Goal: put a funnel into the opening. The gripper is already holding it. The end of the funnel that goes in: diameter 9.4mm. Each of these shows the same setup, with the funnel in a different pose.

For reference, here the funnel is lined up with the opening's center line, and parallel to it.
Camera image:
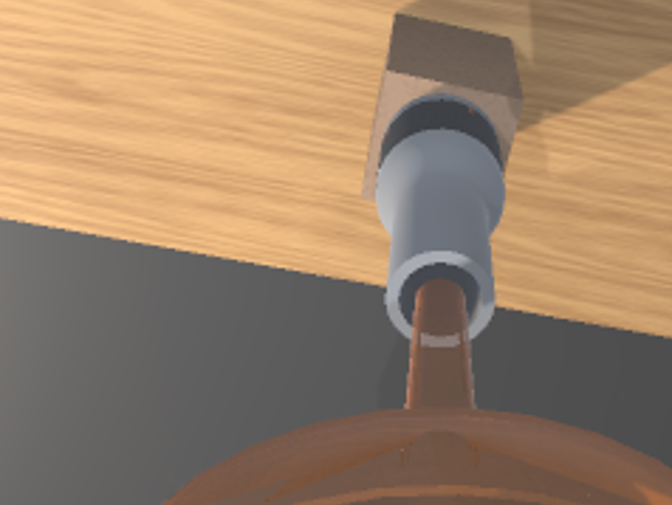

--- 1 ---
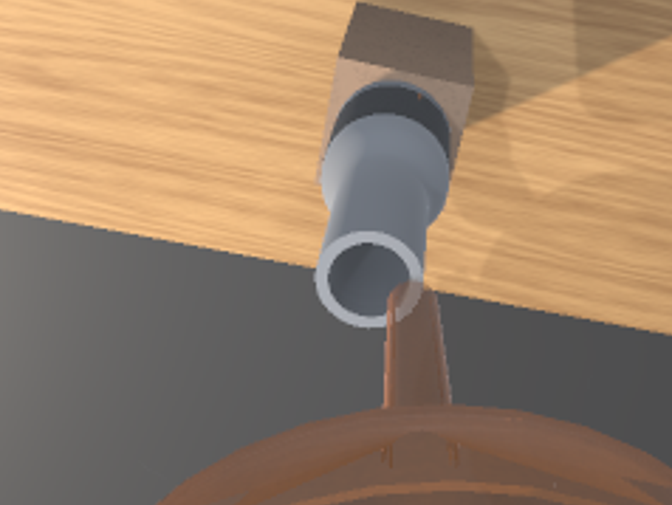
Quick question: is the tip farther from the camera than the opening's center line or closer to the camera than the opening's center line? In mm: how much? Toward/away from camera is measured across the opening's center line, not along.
1 mm farther
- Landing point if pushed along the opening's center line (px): [413, 293]

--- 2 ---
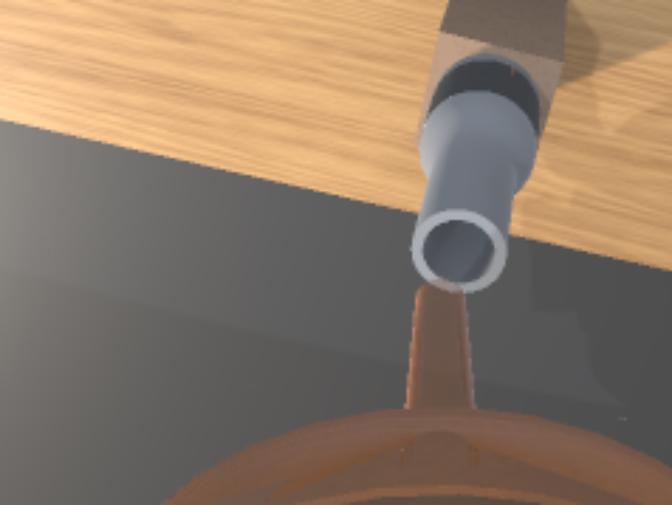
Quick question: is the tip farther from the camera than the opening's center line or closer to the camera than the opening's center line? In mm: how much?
6 mm closer
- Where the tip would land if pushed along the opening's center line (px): [457, 218]

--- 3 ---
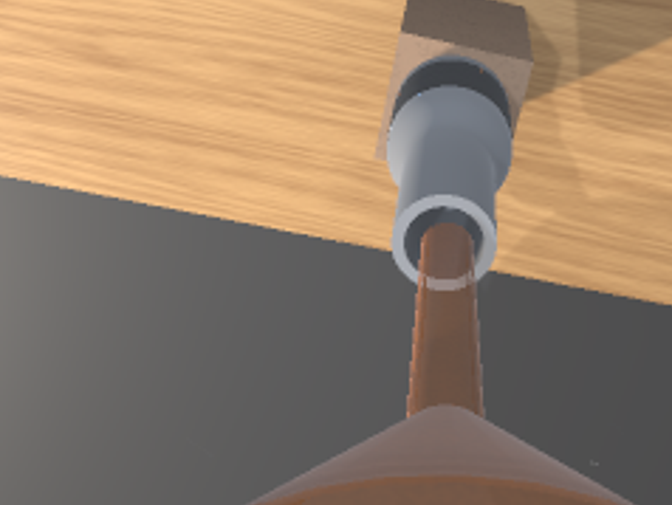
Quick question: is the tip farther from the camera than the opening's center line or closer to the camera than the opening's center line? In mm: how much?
5 mm closer
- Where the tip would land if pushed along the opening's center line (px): [448, 215]

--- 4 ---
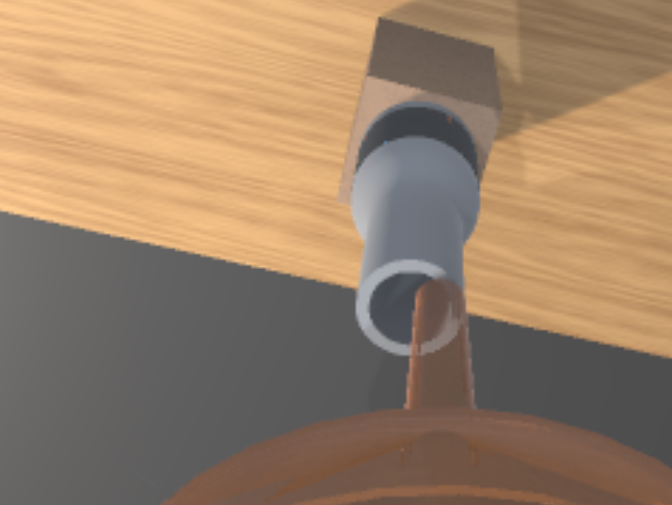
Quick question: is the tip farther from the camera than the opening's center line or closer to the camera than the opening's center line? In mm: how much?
2 mm closer
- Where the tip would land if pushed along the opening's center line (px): [440, 300]
